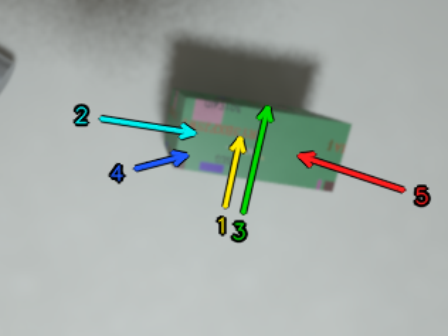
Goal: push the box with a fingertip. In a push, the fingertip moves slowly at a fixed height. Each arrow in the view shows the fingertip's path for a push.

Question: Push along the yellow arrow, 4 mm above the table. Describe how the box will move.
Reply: It slides, and turns counterclockwise by about 10° (seen from above).
